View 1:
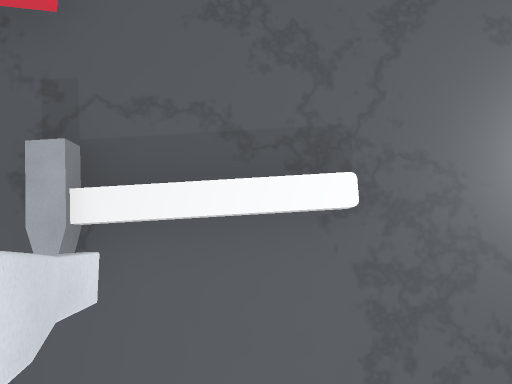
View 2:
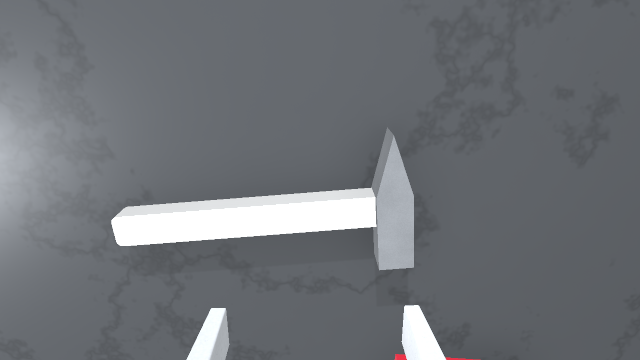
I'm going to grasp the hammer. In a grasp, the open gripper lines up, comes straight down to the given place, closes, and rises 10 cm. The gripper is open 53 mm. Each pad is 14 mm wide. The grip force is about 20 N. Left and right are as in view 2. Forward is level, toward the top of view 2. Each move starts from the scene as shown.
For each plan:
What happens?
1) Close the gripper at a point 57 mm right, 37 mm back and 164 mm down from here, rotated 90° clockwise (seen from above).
A finger hits the hammer on the way in.
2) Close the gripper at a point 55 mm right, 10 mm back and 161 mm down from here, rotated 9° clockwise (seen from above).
It's held firmly, and lifts cleanly.
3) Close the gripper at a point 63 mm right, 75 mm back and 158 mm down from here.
A finger catches its edge, and pushes it aside.
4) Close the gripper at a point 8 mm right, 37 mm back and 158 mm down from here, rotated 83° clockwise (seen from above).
It's held firmly, and lifts cleanly.
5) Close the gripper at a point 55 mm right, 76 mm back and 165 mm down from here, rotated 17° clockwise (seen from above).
A finger catches its edge, and pushes it aside.
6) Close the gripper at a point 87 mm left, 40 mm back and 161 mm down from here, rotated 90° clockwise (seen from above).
It swings in the fingers, since they grip too far from its center of mass.
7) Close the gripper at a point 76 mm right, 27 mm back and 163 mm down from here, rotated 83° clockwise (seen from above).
The fingers miss it, and close on air.
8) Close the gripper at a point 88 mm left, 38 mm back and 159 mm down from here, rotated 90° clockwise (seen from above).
It swings in the fingers, since they grip too far from its center of mass.
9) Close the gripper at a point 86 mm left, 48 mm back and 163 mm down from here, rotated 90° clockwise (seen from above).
It swings in the fingers, since they grip too far from its center of mass.
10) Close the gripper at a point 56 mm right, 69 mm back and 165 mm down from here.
It's held firmly, and lifts cleanly.
